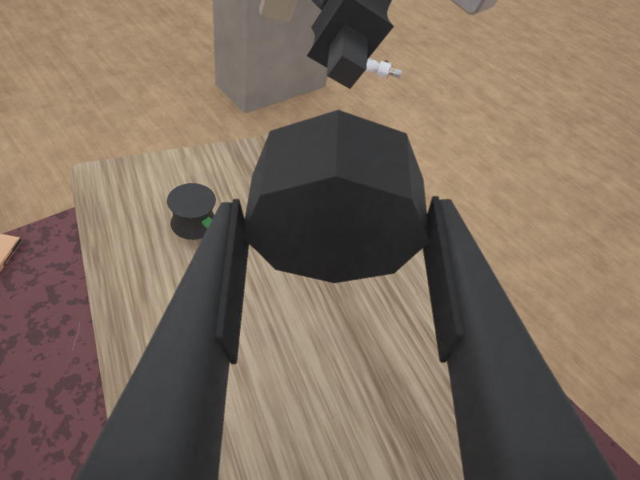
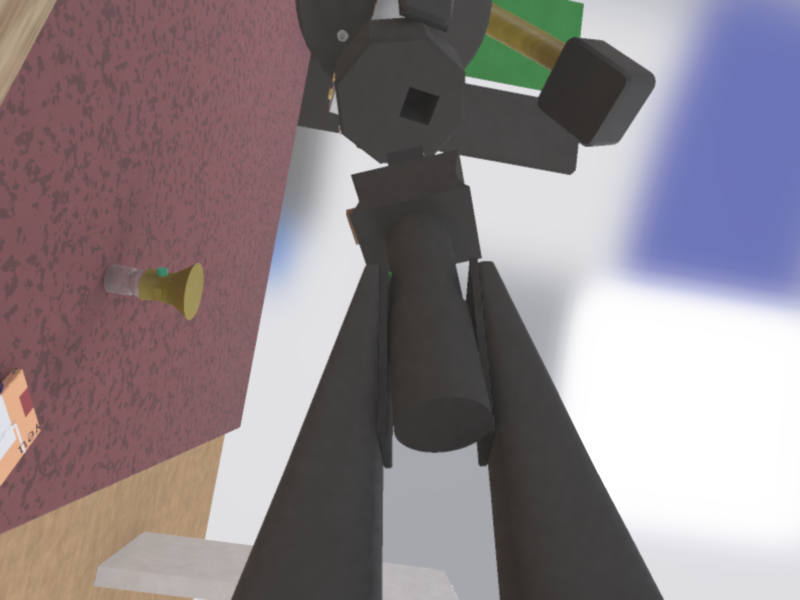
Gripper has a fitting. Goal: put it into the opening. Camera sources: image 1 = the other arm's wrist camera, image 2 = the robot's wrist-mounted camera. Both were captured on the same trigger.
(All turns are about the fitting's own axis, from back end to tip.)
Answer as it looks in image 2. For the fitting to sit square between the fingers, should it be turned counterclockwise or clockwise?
clockwise

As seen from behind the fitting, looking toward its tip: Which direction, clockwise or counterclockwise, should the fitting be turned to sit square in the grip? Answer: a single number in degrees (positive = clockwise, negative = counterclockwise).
+10.5

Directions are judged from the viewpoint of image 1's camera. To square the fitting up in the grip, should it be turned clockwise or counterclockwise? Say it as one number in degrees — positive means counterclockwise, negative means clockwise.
+10.5

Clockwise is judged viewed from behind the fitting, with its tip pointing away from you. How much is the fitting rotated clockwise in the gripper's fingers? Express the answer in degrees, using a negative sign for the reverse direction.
-10.5
